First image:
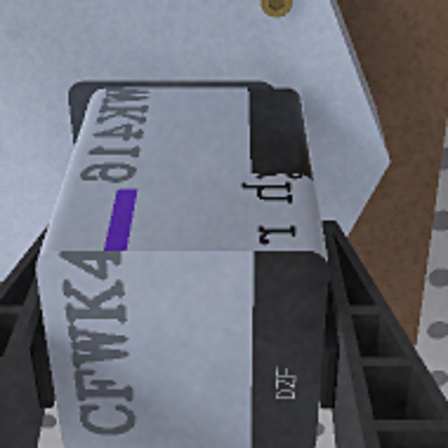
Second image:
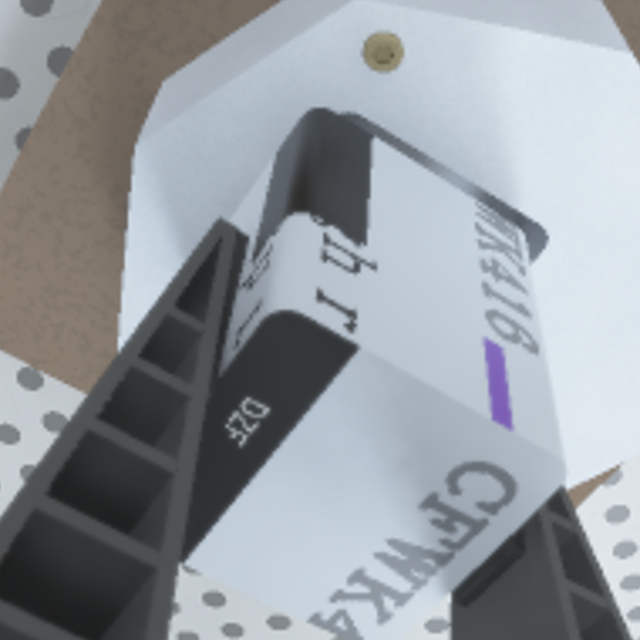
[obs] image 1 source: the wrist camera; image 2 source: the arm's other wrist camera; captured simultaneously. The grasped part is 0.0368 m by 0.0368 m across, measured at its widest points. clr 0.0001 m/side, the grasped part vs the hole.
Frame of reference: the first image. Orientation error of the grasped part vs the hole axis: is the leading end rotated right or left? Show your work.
Leading end at (198, 181)
30 mm back along its center line: (191, 277)
If it were straight, that would be at (186, 277)
The difference has a component of 5.2 px right
At about 6.51 px/mm, that's 5.2 / 6.51 = 0.8 mm
Its tail end leans asin(0.8 / 30) = 2° that way, so its leading end points left
Answer: Left
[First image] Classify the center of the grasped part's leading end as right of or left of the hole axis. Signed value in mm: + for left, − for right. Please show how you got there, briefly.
Leading end at (198, 181), hole at (175, 173)
Gap along the axis ≈ 3.5 mm
Pushed straight in, it lands at (199, 171)
Its miss has a component of 23.0 px right
Scale that way ≈ 5.38 px/mm
Offset = 23.0 / 5.38 = 4.3 mm
Answer: -4.3
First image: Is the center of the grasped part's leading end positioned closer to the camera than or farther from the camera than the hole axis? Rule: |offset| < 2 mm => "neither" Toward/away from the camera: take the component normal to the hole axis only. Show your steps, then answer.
The first image: leading end at (198, 181), hole at (175, 173)
The second image: leading end at (353, 265), hole at (380, 265)
Let g be the gap along the axis, d the offset away from the first image's camera, and s the offset to the right in the first image
s ≈ 4.3 mm
In the first image it looks 0.7 mm out along the axis: 0.49 g + 0.87 d - 0.02 s = 0.7
In the second image it looks 0.0 mm out along the axis: 0.52 g - 0.62 d - 0.58 s = 0.0
Solving: g = 3.5 mm, d = -1.1 mm
Answer: neither
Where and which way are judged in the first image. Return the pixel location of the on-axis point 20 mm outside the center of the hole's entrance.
(165, 231)
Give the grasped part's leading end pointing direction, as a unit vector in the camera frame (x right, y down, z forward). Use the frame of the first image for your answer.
[0.02, -0.55, 0.84]
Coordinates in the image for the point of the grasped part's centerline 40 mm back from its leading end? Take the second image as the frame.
(340, 445)
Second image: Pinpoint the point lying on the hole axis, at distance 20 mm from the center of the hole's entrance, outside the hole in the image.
(380, 344)
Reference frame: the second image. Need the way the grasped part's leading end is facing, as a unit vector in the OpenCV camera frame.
[0.02, -0.55, 0.84]
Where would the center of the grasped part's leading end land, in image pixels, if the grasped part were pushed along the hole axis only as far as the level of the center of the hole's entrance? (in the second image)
(353, 252)
